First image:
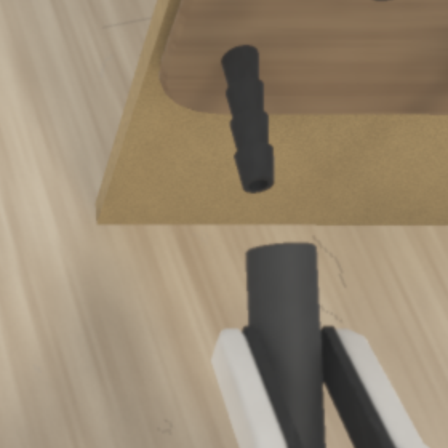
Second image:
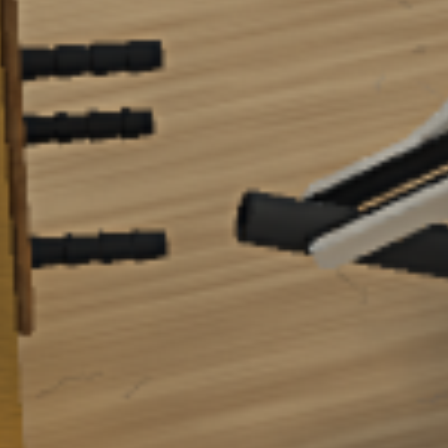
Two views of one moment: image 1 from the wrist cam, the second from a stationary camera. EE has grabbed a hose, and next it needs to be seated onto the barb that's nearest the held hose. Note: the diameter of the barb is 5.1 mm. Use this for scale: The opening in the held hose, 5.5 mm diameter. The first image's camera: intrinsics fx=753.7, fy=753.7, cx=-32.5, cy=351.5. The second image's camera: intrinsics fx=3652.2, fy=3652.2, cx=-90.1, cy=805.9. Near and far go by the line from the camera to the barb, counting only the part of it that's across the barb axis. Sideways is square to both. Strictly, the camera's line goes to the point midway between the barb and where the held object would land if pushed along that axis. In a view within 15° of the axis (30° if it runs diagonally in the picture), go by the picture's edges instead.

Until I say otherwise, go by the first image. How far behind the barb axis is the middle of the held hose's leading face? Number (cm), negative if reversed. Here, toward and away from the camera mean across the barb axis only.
-0.43
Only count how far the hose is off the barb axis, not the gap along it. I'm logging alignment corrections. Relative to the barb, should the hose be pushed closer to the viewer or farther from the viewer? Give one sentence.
It should be pushed farther from the viewer.
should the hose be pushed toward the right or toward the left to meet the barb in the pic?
toward the left
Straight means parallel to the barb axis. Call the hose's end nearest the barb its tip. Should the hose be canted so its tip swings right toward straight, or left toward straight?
Left
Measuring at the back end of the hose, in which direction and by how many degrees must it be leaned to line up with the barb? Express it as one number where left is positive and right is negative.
-5.4°
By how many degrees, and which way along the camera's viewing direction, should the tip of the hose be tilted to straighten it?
16.6° away from the camera
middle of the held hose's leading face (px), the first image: (280, 247)
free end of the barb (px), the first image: (258, 185)
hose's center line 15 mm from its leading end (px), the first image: (285, 369)
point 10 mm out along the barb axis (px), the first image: (267, 252)
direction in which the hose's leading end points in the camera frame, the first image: [-0.03, -1.00, 0.04]
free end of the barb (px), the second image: (166, 244)
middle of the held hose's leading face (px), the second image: (242, 216)
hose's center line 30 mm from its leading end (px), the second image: (427, 248)
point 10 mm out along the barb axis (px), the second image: (231, 239)
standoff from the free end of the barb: 1.18 cm
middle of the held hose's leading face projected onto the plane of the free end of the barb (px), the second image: (166, 221)
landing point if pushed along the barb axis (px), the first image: (268, 165)
